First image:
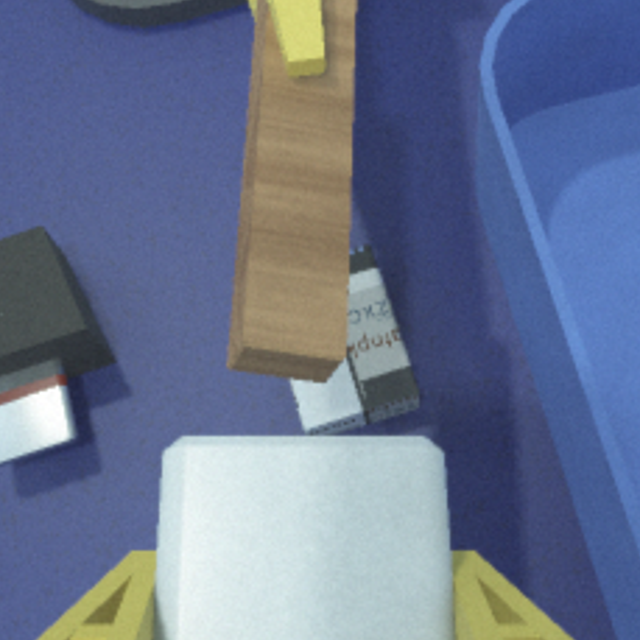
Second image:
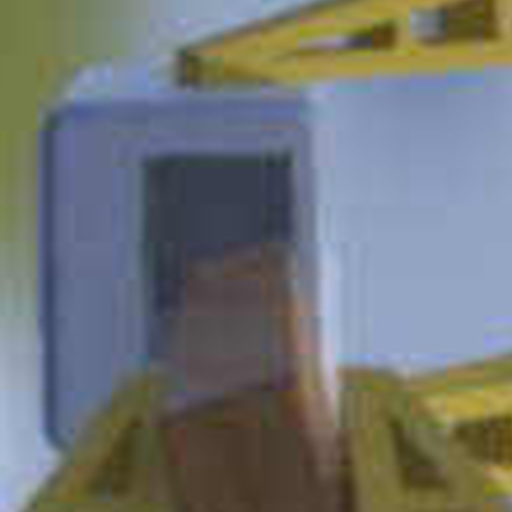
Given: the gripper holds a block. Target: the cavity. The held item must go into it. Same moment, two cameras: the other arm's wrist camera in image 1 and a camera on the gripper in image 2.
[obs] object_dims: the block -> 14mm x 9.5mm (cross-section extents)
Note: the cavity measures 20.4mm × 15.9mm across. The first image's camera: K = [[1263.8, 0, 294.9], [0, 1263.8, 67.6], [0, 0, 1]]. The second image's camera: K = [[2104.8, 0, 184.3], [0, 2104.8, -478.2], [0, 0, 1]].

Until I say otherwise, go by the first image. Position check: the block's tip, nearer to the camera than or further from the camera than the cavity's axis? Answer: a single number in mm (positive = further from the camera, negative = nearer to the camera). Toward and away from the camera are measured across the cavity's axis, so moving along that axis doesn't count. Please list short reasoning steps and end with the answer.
Tip at x=285, y=365, cavity at x=318, y=461
Gap along the axis ≈ 11.5 mm
Pushed straight in, it lands at x=285, y=451
Its miss has a component of 9.8 px nearer to the camera
Scale that way ≈ 2.47 px/mm
Offset = 9.8 / 2.47 = 4.0 mm
=> -4.0
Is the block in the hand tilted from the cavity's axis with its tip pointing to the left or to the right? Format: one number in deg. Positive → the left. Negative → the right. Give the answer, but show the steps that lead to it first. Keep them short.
Tip at x=285, y=365
30 mm back along its center line: x=296, y=170
If it were straight, that would be at x=286, y=169
The difference has a component of 9.8 px to the right
At about 6.83 px/mm, that's 9.8 / 6.83 = 1.4 mm
Its tail end leans asin(1.4 / 30) = 3° that way, so its tip points to the left
=> 3
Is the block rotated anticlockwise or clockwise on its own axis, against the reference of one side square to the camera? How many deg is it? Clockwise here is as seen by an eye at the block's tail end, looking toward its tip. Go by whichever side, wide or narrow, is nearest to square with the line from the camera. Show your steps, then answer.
Across its tip, its midline runs from x=237, y=358 to x=332, y=372
Square to the camera, that would run from x=236, y=362 to x=334, y=368
So it's rolled about 13° anticlockwise
=> anticlockwise, 13°
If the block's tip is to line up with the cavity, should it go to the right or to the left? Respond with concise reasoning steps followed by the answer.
Tip at x=285, y=365, cavity at x=318, y=461
Gap along the axis ≈ 11.5 mm
Pushed straight in, it lands at x=285, y=451
Its miss has a component of 33.5 px to the left
Scale that way ≈ 7.76 px/mm
Offset = 33.5 / 7.76 = 4.3 mm
=> right
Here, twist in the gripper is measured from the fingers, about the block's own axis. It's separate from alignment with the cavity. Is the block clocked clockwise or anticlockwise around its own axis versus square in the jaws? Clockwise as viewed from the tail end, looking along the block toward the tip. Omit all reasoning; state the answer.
anticlockwise
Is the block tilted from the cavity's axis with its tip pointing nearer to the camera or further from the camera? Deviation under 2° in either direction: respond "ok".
ok
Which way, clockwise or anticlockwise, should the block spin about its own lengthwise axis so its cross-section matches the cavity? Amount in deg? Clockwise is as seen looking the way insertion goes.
clockwise, 15°
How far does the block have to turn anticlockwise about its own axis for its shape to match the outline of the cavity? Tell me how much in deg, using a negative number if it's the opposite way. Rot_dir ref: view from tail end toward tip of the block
-15
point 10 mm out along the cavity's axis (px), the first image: x=317, y=386
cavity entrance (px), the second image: x=217, y=258
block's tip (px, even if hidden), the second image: x=259, y=326
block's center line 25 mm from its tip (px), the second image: x=259, y=373
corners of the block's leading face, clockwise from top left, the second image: x=196, y=269, x=282, y=244, x=322, y=383, x=235, y=410
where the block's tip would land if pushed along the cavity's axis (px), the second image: x=257, y=302
